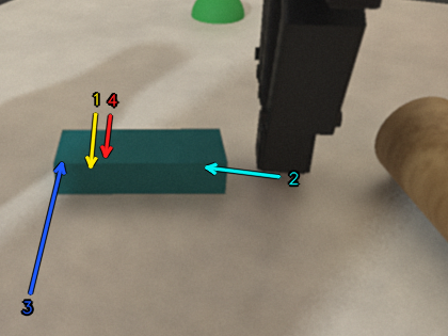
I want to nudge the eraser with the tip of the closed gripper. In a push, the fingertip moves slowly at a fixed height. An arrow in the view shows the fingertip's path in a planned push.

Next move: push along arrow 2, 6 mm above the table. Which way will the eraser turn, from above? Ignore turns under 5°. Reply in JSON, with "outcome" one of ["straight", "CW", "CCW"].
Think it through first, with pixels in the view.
The push goes from (278, 176) to (206, 167).
In the view, it goes mostly left.
The center of mass is at (140, 160).
The push's line passes through the center of mass.
Pushing left, through the center of mass, slides it with almost no turn.
Answer: {"outcome": "straight"}
